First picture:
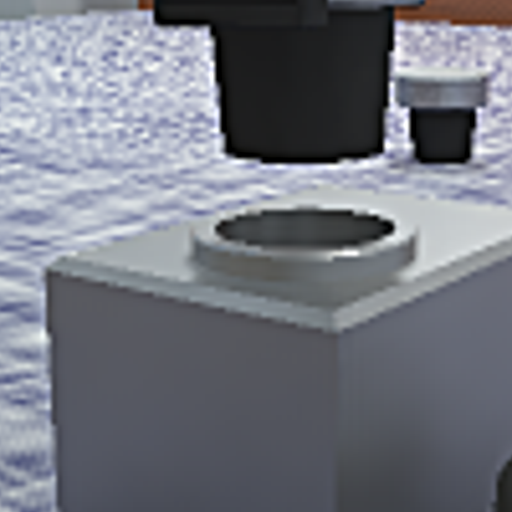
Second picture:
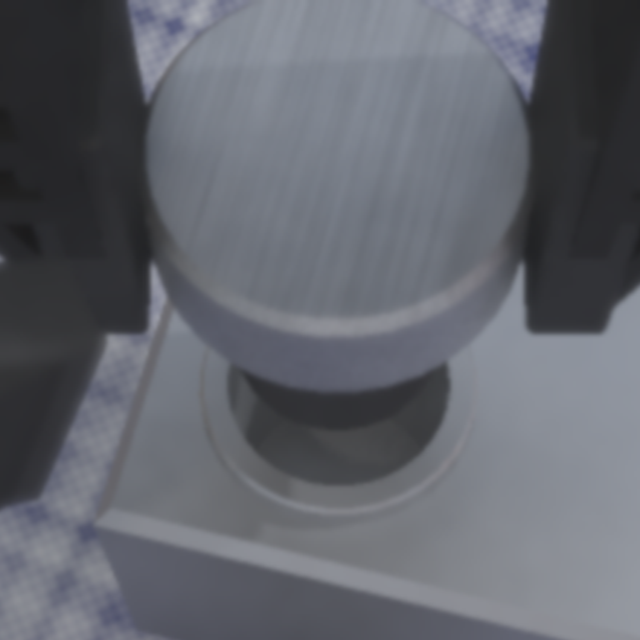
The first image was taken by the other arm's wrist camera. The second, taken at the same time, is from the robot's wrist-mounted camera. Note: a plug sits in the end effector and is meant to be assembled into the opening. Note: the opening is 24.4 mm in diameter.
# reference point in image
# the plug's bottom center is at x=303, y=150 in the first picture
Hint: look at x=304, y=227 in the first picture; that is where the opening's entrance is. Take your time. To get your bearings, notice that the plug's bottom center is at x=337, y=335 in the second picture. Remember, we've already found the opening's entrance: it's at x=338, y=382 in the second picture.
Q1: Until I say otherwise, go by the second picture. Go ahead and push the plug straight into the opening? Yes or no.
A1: Yes. It's lined up and straight, so slide it straight in.
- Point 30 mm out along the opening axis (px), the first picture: x=302, y=3
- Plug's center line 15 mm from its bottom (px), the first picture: x=302, y=37
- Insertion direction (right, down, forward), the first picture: [0.02, 0.99, 0.16]
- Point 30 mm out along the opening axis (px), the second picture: x=338, y=228
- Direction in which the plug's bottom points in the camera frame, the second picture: [0.00, 0.26, 0.96]
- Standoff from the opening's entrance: 10.6 mm
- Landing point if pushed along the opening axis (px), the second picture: x=337, y=382
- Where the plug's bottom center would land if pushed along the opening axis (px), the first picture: x=304, y=227
